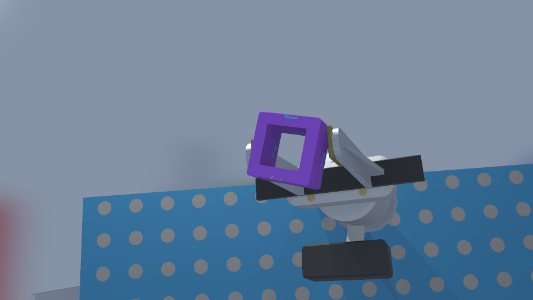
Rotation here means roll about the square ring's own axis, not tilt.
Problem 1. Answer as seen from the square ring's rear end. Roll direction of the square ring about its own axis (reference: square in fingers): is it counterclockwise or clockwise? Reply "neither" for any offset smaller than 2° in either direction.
counterclockwise
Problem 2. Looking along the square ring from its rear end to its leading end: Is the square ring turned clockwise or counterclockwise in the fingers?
counterclockwise
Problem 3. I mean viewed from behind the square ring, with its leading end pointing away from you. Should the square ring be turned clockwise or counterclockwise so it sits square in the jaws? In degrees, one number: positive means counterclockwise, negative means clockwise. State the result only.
-17
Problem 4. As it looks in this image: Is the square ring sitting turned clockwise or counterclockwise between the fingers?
clockwise
